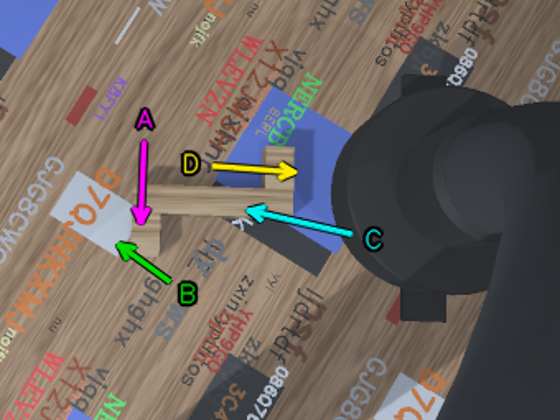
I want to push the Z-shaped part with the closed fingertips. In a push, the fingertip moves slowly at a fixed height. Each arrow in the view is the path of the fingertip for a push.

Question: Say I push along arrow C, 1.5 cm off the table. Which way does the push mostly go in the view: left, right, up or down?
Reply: left

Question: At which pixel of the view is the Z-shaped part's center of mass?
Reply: (212, 202)

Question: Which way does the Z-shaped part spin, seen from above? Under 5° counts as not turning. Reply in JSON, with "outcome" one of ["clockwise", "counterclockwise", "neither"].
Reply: {"outcome": "neither"}
